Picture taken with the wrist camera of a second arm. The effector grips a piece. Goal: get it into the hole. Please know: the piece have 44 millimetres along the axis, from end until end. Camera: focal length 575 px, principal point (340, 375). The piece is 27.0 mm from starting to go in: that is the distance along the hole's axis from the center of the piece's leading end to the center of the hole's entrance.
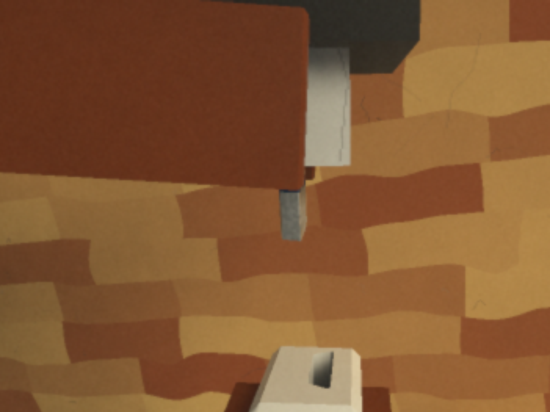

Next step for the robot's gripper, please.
Swing the piece's rear end 2° right, pivoting on its leading end. Move the piece 5 mm right. Then guide it straight in.
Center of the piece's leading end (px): (294, 232)
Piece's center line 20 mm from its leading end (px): (289, 116)
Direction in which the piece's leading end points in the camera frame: [0.01, 0.93, 0.38]
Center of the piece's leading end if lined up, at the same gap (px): (323, 233)
